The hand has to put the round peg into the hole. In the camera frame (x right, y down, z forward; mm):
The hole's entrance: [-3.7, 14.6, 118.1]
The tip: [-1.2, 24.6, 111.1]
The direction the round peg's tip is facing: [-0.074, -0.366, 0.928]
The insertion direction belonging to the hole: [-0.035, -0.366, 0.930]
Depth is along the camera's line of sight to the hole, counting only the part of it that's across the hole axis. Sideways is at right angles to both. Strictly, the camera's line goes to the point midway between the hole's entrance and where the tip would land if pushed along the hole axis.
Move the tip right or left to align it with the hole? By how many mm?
2.0 mm left
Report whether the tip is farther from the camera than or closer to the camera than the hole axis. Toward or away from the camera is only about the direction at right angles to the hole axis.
Farther
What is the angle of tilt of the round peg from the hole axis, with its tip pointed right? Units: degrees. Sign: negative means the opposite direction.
-2
